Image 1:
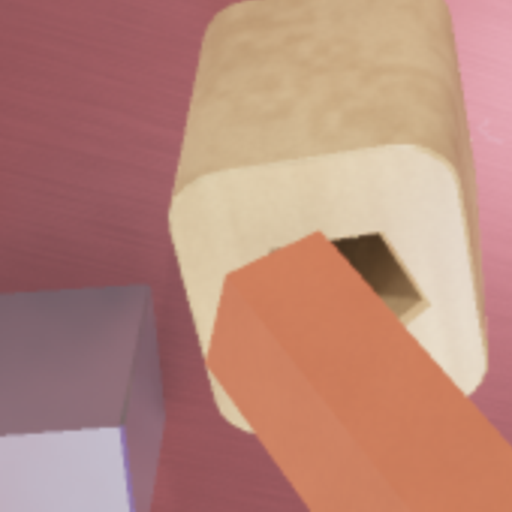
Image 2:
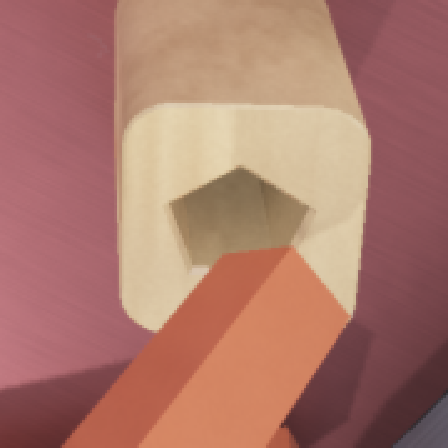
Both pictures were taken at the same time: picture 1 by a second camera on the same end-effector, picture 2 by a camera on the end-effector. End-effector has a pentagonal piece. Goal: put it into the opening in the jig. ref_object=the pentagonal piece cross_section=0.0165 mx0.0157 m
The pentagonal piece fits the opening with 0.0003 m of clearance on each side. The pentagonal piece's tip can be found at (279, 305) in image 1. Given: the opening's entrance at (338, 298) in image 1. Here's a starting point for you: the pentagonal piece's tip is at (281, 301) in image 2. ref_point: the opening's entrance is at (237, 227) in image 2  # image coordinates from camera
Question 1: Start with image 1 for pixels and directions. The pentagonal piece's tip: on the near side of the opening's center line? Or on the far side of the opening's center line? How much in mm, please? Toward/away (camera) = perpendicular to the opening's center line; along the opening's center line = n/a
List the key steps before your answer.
Image 1: tip at (279, 305), opening at (338, 298)
Image 2: tip at (281, 301), opening at (237, 227)
Let g be the gap along the axis, d the offset away from image 1's camera, and s the offset to the right in image 1
s ≈ -6.0 mm
In image 1 it looks 0.6 mm out along the axis: 0.68 g + 0.73 d + 0.02 s = 0.6
In image 2 it looks 9.1 mm out along the axis: 0.65 g - 0.71 d - 0.29 s = 9.1
Solving: g = 6.1 mm, d = -4.7 mm
Answer: near side, 4.7 mm
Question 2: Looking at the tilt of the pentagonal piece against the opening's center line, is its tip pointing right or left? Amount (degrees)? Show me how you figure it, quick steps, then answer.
Tip at (279, 305)
20 mm back along its center line: (380, 430)
If it were straight, that would be at (263, 465)
The difference has a component of 114.2 px right
At about 11.22 px/mm, that's 114.2 / 11.22 = 10.2 mm
Its rear end leans asin(10.2 / 20) = 31° that way, so its tip points left
Answer: left, 31°
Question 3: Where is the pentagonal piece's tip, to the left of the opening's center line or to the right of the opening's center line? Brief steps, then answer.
Tip at (279, 305), opening at (338, 298)
Gap along the axis ≈ 6.1 mm
Pushed straight in, it lands at (283, 263)
Its miss has a component of 58.4 px left
Scale that way ≈ 9.69 px/mm
Offset = 58.4 / 9.69 = 6.0 mm
Answer: left
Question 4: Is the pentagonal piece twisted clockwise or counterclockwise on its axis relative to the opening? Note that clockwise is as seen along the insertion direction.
clockwise
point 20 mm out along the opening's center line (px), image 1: (331, 448)
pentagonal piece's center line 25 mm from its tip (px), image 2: (190, 425)
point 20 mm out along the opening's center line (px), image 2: (257, 347)
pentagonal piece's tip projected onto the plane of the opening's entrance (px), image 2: (274, 266)
